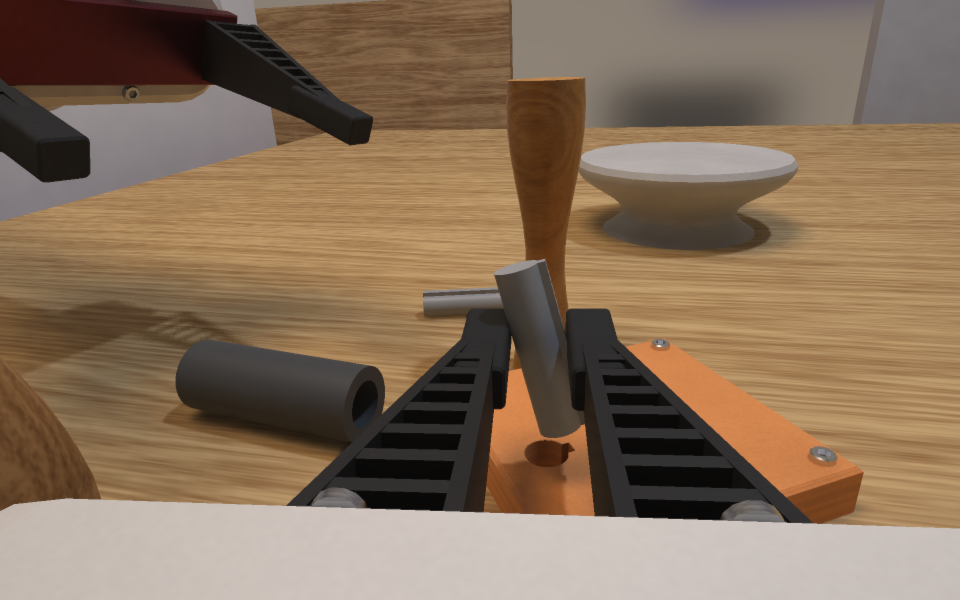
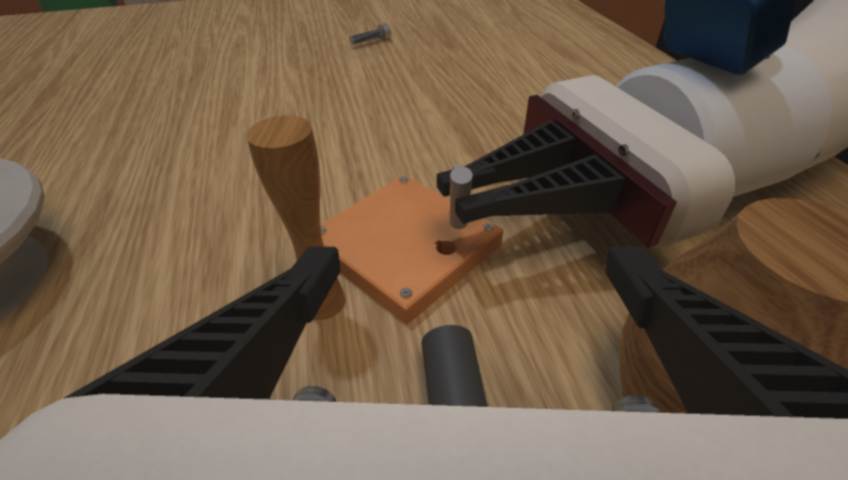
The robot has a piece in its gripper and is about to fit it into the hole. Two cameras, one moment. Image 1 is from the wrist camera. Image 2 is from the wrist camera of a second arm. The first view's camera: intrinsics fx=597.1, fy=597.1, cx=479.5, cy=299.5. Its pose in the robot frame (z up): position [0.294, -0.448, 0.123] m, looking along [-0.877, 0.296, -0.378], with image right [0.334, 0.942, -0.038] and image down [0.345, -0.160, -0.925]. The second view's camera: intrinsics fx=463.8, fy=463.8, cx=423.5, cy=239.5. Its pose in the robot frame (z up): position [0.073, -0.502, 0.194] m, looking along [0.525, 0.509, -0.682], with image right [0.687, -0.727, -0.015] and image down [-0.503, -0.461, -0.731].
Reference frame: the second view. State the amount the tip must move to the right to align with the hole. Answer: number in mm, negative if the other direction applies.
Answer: -5.4
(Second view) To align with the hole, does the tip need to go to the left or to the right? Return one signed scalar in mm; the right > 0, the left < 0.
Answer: -5.4
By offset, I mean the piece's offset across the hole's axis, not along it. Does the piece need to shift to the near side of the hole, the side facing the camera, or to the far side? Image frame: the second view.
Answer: near
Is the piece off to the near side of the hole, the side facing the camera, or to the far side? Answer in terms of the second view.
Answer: far
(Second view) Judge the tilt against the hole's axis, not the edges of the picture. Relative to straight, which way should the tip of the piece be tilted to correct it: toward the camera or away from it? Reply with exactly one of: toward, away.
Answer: toward
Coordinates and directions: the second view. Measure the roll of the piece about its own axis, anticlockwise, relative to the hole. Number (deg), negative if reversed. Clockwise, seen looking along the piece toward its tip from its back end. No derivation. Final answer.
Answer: -25
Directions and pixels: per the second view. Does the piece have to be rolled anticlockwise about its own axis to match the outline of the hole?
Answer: yes
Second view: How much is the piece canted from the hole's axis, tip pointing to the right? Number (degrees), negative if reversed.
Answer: 0
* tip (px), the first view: (560, 426)
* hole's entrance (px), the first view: (546, 452)
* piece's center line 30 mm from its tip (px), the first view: (521, 288)
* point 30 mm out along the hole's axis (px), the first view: (547, 330)
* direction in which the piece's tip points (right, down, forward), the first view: [0.28, 0.93, 0.22]
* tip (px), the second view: (458, 221)
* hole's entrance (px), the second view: (446, 247)
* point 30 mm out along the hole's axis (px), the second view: (447, 197)
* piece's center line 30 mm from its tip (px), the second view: (461, 181)
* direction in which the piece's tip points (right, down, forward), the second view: [0.04, 0.51, 0.86]
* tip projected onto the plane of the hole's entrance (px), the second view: (457, 239)
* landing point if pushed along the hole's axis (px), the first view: (559, 474)
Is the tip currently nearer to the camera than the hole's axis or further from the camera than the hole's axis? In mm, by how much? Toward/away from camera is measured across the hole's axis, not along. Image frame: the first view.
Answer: nearer, 7.2 mm
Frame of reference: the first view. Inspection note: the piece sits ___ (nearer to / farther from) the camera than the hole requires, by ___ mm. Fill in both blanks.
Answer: Nearer to, 7.2 mm
